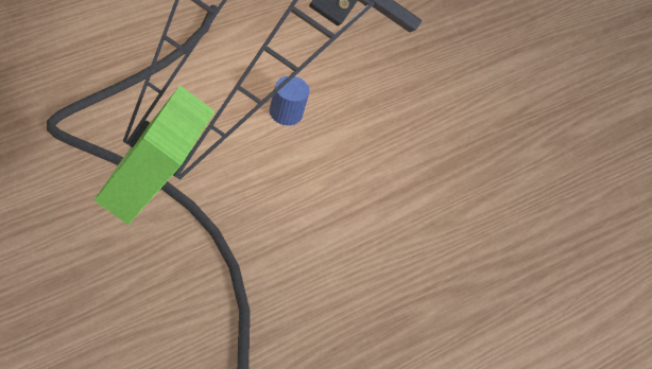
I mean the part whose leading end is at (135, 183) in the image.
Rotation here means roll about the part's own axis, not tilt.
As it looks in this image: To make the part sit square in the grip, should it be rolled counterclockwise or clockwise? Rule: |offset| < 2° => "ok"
counterclockwise

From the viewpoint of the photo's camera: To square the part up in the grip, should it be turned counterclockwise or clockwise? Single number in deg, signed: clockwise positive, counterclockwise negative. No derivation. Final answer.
-3.4
